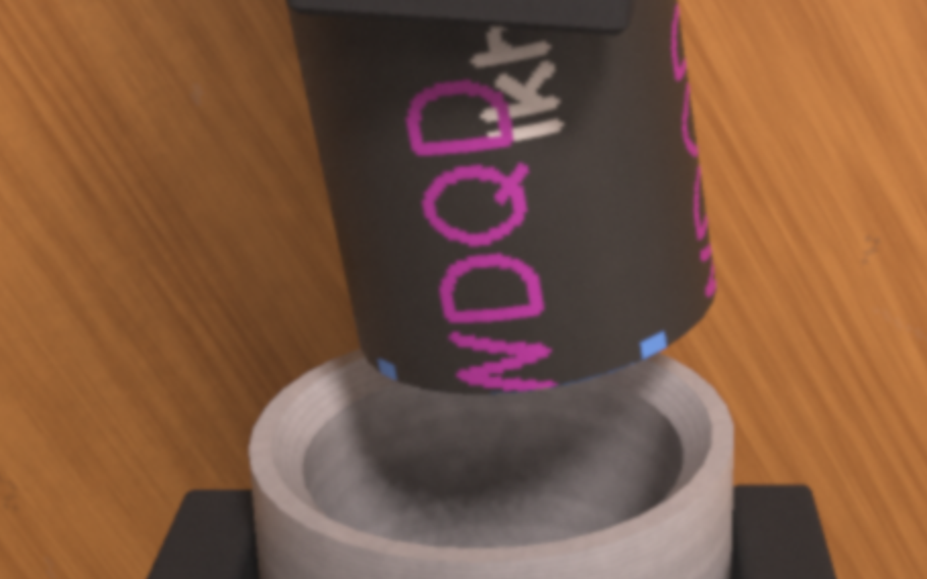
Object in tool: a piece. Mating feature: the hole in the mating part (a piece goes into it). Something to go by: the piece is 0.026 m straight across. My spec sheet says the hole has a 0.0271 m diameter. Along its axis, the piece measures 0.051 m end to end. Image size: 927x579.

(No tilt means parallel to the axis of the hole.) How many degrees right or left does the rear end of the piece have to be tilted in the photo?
8° right.
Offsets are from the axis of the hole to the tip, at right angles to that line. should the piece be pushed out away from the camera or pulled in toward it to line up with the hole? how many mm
pulled in toward the camera, 4.1 mm
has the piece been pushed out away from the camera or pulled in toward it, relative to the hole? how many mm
pushed out away from the camera, 4.1 mm
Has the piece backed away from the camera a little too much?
Yes
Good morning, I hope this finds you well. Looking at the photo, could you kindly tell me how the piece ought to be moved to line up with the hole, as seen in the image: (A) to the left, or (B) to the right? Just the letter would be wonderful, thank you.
A
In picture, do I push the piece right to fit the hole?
No
